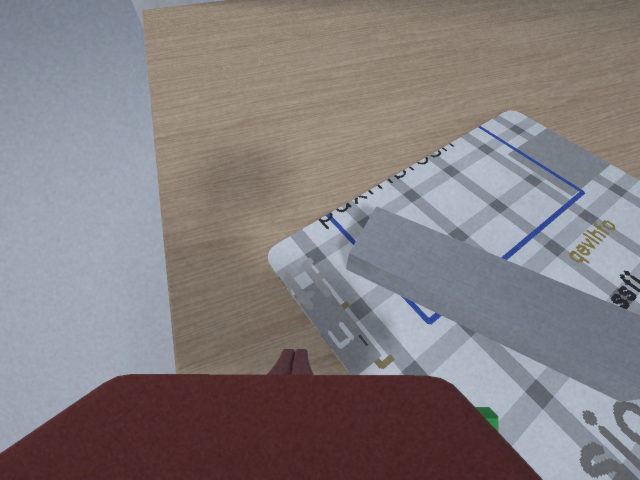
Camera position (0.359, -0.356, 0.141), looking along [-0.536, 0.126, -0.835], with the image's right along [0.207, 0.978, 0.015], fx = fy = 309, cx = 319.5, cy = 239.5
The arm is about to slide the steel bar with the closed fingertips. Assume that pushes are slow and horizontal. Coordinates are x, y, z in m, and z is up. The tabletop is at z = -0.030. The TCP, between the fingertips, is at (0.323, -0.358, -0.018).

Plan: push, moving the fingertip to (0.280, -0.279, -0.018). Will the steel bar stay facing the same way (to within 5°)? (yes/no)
no
